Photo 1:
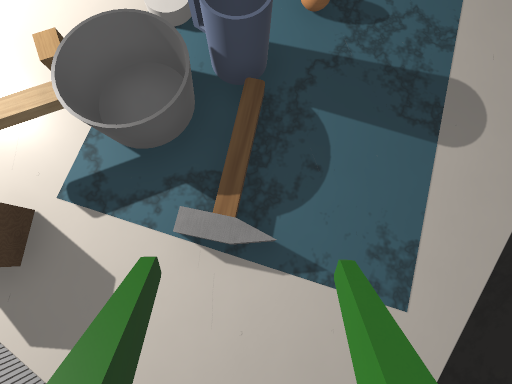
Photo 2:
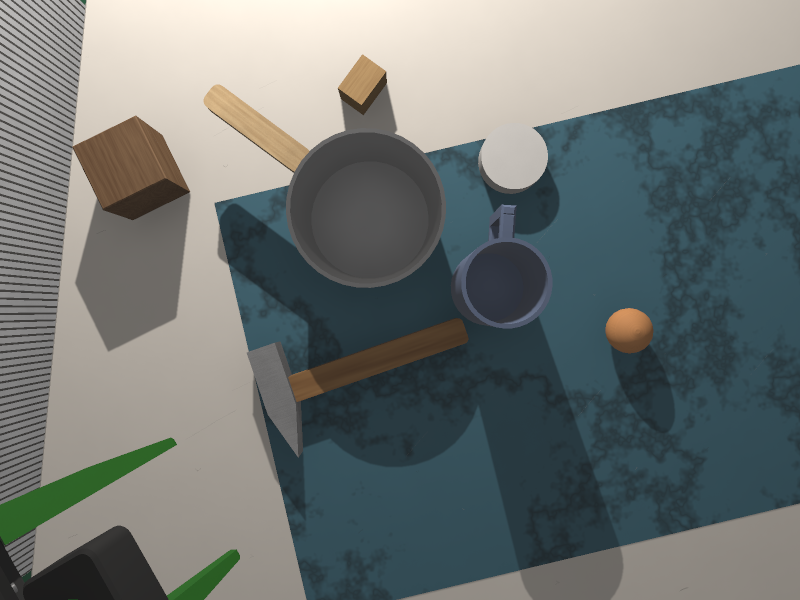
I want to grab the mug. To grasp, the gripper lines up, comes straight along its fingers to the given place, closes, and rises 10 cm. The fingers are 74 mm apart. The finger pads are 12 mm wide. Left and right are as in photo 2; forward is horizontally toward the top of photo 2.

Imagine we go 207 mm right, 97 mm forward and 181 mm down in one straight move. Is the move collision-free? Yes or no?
No
